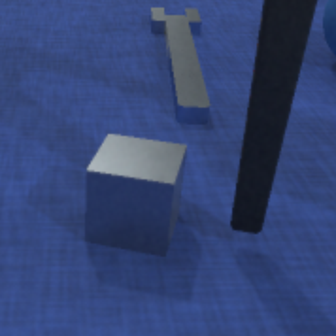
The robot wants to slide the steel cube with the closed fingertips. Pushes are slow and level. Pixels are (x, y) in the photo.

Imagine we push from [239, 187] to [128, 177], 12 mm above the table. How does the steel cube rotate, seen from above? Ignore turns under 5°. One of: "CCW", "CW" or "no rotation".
CCW
